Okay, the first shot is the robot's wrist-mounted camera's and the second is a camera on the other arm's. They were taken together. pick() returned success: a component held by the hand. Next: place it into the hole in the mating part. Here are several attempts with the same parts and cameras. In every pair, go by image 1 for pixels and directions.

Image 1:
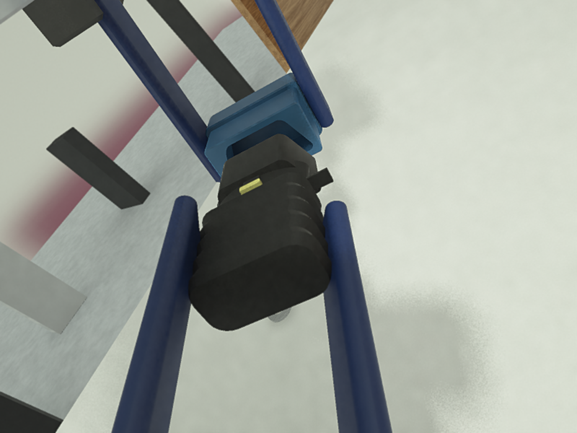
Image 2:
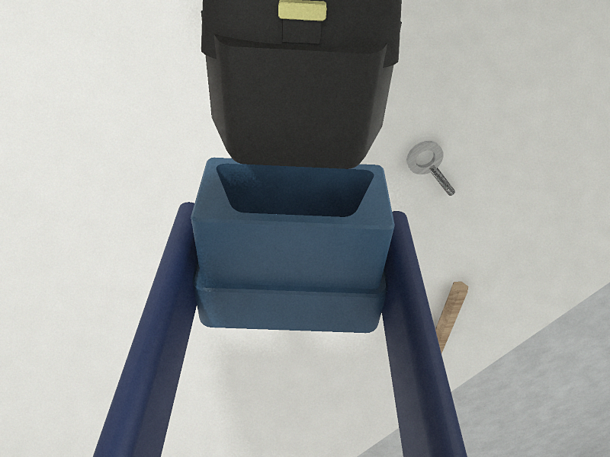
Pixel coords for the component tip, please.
(263, 164)

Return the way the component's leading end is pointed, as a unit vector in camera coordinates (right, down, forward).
[-0.04, -0.54, 0.84]

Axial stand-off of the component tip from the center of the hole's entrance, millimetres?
9 mm

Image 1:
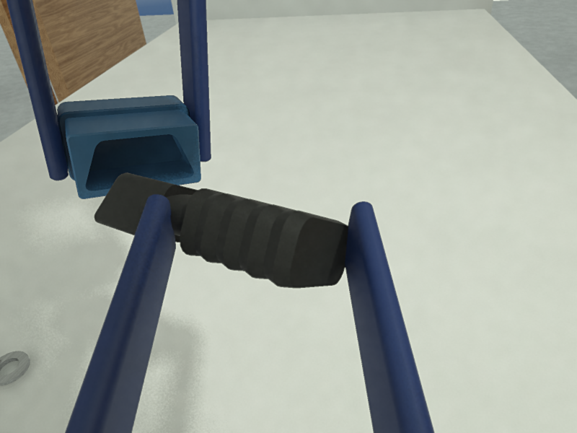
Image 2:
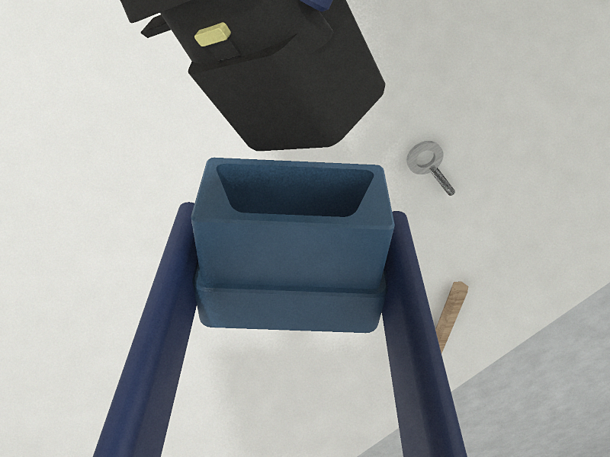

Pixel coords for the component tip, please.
(143, 202)

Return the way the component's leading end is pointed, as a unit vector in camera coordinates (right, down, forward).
[-0.84, -0.21, 0.49]

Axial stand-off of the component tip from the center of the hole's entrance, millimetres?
8 mm

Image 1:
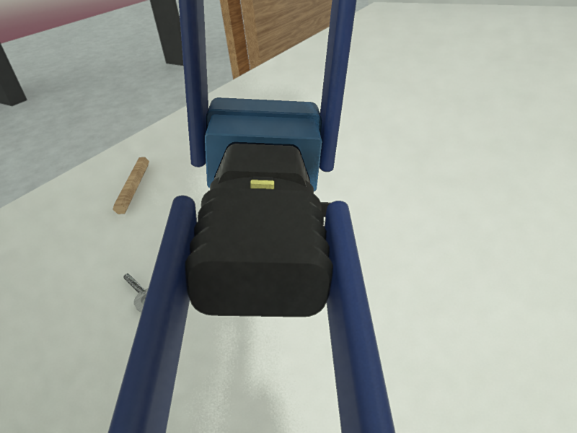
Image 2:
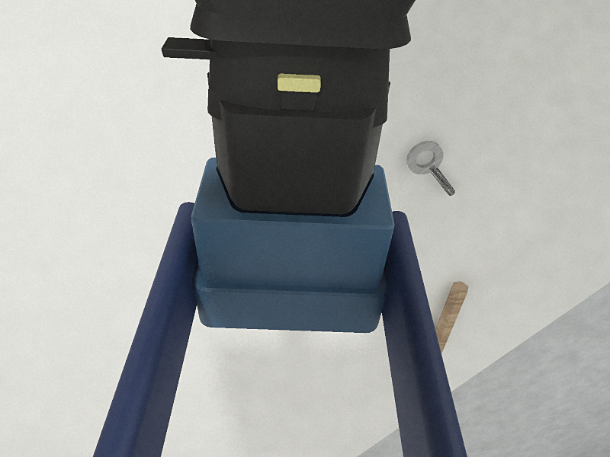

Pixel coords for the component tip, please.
(263, 164)

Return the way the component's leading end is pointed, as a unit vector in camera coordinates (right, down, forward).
[-0.04, -0.54, 0.84]

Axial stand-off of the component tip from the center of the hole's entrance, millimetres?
0 mm

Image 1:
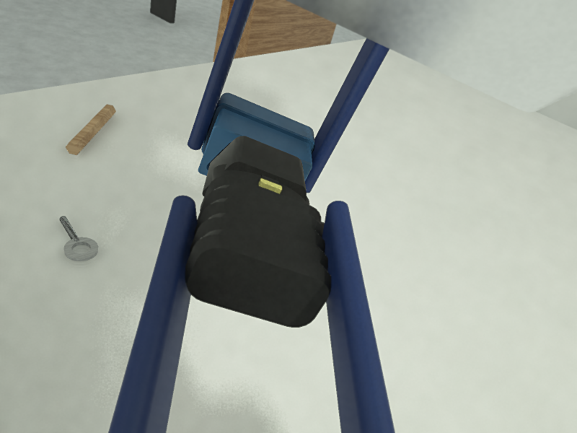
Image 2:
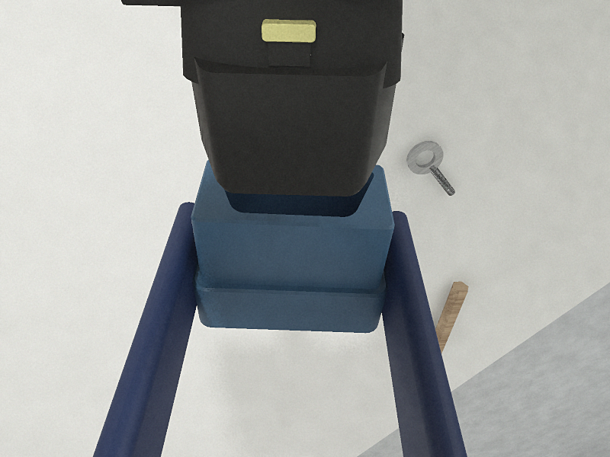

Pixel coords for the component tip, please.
(263, 164)

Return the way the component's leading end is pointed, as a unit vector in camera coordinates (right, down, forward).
[-0.04, -0.54, 0.84]

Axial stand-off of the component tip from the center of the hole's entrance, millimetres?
9 mm
